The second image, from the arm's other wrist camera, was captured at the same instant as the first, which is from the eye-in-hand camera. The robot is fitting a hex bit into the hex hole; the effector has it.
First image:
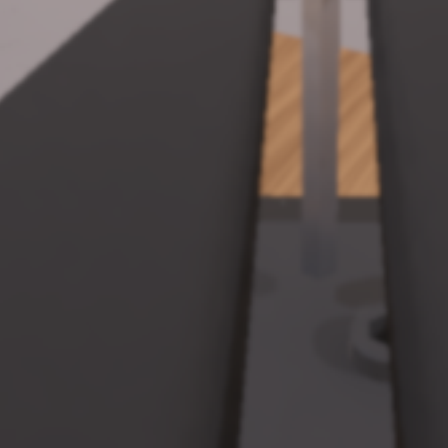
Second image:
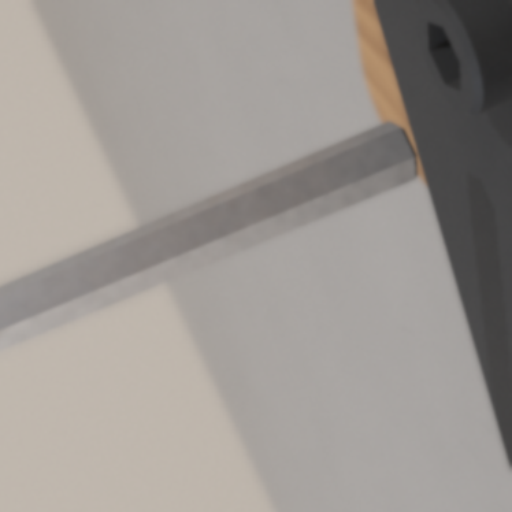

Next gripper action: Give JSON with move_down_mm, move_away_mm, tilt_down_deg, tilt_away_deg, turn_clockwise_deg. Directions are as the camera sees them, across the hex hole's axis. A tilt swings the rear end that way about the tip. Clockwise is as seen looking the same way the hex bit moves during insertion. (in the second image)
{"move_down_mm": -4.5, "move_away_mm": -9.8, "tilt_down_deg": 0, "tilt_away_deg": 0, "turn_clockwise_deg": 0}
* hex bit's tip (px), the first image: (318, 267)
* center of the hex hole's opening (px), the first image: (388, 329)
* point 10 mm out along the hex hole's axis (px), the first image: (391, 253)
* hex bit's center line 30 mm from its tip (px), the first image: (321, 30)
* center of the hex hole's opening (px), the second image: (444, 56)
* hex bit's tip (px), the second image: (406, 148)
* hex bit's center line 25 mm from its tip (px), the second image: (63, 291)
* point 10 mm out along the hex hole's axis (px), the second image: (287, 123)
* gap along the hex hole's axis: 1 mm
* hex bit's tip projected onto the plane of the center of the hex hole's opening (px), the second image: (426, 139)
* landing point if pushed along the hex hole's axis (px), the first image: (318, 278)
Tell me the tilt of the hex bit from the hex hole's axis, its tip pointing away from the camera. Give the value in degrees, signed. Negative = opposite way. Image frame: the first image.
0
